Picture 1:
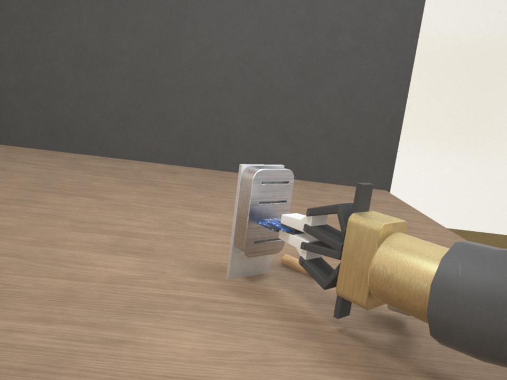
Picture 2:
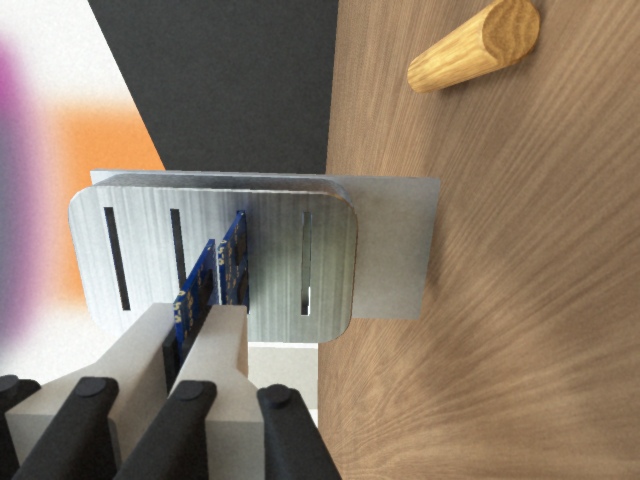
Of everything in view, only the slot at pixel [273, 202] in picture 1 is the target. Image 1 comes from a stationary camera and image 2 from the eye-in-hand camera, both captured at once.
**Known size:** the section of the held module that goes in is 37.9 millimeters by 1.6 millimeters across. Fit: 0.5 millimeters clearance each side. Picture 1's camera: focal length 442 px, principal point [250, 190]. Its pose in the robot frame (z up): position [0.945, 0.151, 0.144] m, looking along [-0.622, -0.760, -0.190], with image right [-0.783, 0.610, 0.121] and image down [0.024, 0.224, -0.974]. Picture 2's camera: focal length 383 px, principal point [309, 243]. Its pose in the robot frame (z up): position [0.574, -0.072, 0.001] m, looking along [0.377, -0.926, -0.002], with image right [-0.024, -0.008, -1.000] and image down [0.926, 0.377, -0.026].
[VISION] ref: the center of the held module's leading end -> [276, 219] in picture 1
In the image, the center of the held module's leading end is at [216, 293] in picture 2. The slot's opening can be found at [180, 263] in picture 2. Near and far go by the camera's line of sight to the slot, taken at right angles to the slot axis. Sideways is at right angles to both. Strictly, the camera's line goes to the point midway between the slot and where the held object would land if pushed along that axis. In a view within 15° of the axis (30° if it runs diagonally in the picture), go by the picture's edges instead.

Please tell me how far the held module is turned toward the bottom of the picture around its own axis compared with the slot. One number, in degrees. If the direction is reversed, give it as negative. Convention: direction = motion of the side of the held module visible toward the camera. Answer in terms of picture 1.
-1
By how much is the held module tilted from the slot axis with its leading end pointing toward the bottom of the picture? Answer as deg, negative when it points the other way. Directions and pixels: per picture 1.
-2
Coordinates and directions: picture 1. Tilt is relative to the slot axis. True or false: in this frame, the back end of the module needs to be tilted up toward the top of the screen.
True
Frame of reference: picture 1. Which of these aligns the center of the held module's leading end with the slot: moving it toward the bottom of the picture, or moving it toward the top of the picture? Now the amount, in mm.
15 mm up
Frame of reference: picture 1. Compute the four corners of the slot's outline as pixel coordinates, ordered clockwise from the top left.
[259, 201], [286, 200], [286, 202], [259, 204]
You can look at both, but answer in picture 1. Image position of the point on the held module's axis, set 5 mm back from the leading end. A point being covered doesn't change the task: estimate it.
[279, 220]
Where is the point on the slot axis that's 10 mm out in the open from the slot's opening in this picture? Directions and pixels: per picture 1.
[279, 204]
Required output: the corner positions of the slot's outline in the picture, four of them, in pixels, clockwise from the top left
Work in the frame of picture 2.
[170, 209], [178, 209], [189, 312], [182, 312]
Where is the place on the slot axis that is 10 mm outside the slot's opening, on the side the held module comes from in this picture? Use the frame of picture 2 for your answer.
[170, 277]
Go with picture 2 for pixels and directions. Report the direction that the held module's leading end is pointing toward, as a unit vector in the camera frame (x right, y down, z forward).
[-0.02, -0.40, 0.92]
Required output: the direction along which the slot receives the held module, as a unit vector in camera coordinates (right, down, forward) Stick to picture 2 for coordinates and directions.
[0.01, -0.38, 0.93]
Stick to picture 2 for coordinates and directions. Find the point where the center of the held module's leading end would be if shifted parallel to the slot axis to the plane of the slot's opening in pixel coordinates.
[224, 275]
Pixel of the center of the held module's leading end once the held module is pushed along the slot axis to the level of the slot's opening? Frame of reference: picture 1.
[268, 215]
